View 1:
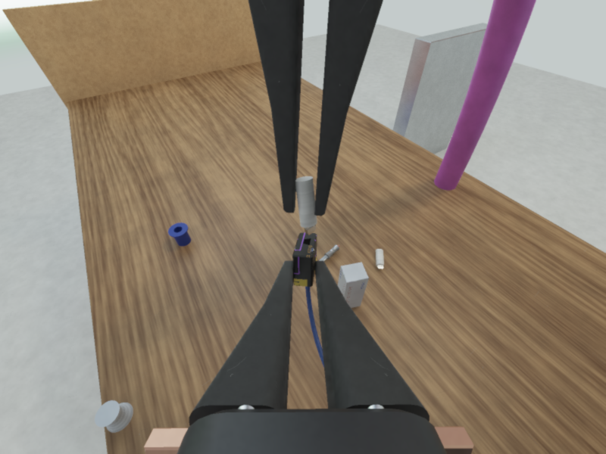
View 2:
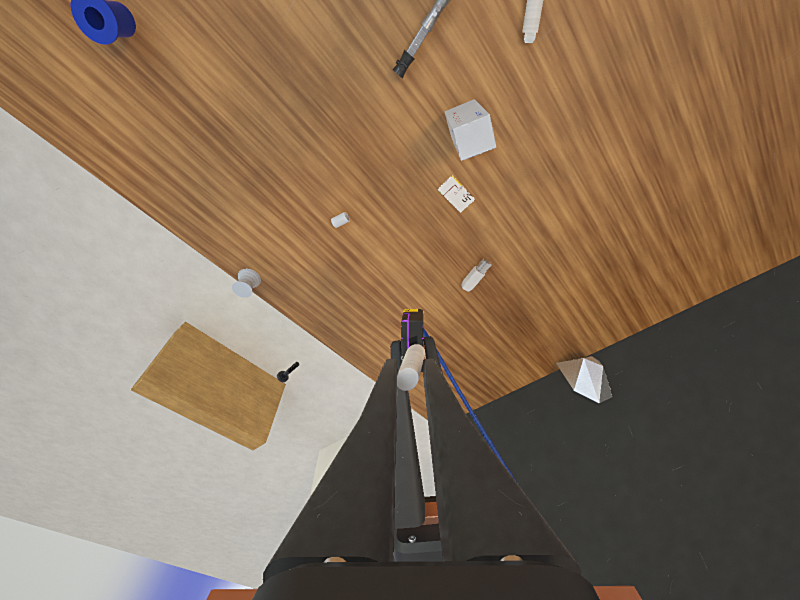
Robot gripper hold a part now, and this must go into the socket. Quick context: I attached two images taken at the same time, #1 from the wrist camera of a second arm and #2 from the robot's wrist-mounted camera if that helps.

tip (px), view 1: (309, 233)
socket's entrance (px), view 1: (306, 241)
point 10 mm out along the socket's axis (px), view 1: (306, 229)
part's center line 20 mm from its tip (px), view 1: (306, 206)
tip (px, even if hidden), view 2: (416, 349)
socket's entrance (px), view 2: (413, 343)
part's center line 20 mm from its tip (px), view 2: (412, 363)
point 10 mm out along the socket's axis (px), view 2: (412, 349)
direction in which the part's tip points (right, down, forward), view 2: [0.16, -0.26, 0.95]
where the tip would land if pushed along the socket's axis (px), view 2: (416, 344)
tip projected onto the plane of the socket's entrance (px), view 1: (309, 242)
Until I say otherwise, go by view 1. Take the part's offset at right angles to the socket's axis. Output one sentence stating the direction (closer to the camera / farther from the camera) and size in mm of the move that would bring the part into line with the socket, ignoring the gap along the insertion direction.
Move it 1.3 mm farther from the camera.
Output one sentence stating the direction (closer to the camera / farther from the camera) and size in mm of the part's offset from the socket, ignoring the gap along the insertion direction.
The part is 1.3 mm closer to the camera.
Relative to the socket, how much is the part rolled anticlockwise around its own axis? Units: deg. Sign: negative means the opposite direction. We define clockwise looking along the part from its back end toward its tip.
-32
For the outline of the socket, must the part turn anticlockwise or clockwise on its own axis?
anticlockwise
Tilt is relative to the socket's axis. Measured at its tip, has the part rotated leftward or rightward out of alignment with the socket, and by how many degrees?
Rightward, 6°
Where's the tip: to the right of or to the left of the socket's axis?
right
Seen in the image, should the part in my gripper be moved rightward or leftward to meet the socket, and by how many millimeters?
Leftward, 2.2 mm
